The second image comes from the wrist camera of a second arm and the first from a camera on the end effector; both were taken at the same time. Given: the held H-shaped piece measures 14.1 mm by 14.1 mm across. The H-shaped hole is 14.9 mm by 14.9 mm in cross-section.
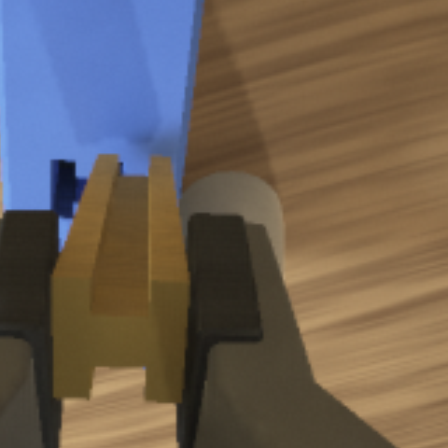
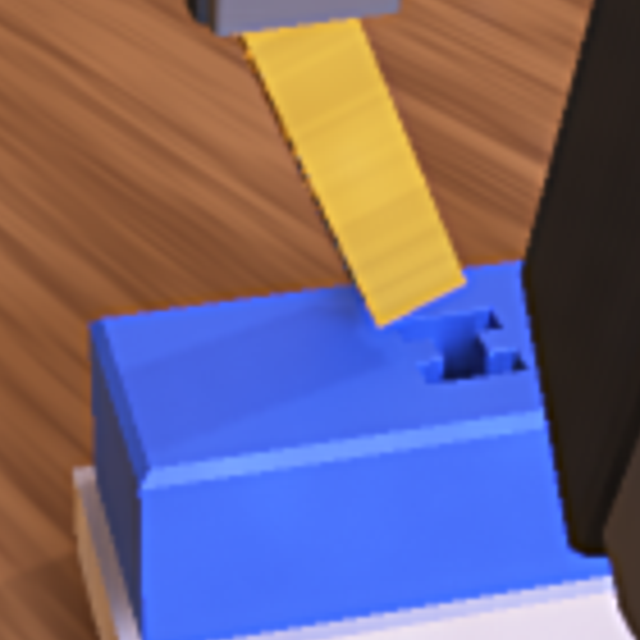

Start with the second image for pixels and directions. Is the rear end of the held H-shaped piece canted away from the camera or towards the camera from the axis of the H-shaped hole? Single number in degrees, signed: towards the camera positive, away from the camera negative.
12
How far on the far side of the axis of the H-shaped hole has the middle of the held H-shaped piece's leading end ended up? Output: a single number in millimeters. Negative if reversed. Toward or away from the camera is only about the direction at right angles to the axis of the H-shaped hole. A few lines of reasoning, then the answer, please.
The second image: tip at (404, 277), H-shaped hole at (459, 345)
The first image: tip at (133, 190), H-shaped hole at (87, 191)
Let g be the gap along the axis, d the offset away from the second image's camera, and s the offset to the right in the second image
s ≈ -8.7 mm
In the second image it looks 9.0 mm out along the axis: 0.8 g + 0.6 d + 0.01 s = 9.0
In the first image it looks 9.0 mm across the axis (right is positive): 0.94 d - 0.34 s = 9.0
Solving: g = 6.5 mm, d = 6.4 mm
Answer: 6.4
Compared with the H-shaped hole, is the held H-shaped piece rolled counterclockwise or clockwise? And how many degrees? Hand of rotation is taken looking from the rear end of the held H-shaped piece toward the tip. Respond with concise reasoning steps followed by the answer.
Across its tip, its midline runs from (361, 299) to (447, 255)
Matched to the H-shaped hole, that would run from (360, 297) to (448, 256)
So it's rolled about 2° counterclockwise
Answer: Counterclockwise, 2°
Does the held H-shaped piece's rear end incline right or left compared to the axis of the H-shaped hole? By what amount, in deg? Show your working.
Tip at (404, 277)
30 mm back along its center line: (339, 128)
If it were straight, that would be at (418, 99)
The difference has a component of 75.1 px left
At about 7.36 px/mm, that's 75.1 / 7.36 = 10.2 mm
Its rear end leans asin(10.2 / 30) = 20° that way, so its tip points right
Answer: Left, 20°
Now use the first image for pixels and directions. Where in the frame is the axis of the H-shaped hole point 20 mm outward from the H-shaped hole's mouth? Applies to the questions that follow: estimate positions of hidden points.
(81, 253)
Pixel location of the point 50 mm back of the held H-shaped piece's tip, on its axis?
(125, 272)
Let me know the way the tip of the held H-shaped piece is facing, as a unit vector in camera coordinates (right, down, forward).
[0.05, -0.41, 0.91]
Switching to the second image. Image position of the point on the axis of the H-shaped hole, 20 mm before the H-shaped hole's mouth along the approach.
(471, 230)
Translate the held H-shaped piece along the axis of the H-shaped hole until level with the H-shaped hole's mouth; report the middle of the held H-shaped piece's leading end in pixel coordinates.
(401, 313)
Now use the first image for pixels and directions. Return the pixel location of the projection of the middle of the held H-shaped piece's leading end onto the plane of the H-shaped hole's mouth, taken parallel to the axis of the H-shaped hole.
(133, 171)
